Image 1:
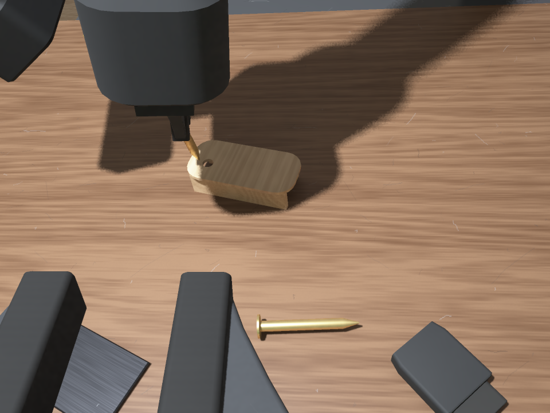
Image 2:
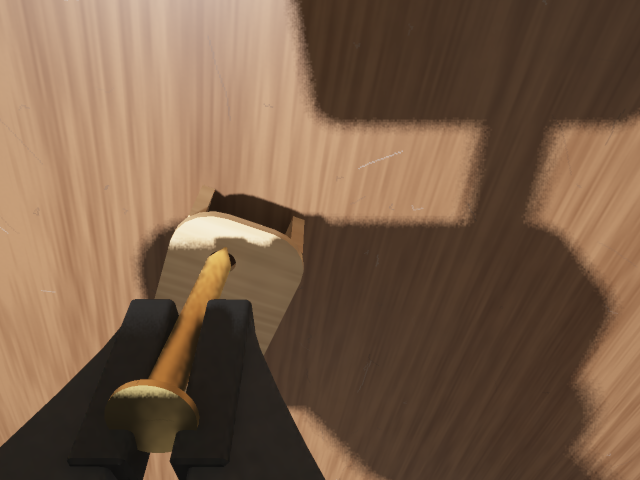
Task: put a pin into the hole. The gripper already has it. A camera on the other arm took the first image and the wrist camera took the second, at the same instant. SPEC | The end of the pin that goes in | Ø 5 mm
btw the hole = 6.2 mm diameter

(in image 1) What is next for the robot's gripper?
Tilt the pin's back end 9° right, pivoting on its leading end. Shift the pin 4 mm right and 2 mm toward the camera. Then push it straight in.
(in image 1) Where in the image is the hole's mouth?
(207, 162)
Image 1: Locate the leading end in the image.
(199, 160)
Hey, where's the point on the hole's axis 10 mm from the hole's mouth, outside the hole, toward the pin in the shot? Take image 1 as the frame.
(204, 150)
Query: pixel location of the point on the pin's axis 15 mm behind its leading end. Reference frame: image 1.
(189, 142)
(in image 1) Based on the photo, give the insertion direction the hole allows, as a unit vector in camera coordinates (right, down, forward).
[0.08, 0.62, 0.78]
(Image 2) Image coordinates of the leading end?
(225, 248)
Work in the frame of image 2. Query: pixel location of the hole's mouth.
(221, 262)
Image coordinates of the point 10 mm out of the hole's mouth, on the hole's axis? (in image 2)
(213, 292)
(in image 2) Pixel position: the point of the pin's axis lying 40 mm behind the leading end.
(167, 382)
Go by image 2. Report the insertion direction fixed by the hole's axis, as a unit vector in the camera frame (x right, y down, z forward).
[0.00, -0.56, 0.83]
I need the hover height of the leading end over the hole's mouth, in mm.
1 mm
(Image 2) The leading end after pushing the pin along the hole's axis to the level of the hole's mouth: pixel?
(226, 244)
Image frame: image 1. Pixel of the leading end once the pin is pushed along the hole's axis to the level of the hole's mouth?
(199, 161)
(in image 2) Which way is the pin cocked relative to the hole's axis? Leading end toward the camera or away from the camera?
away
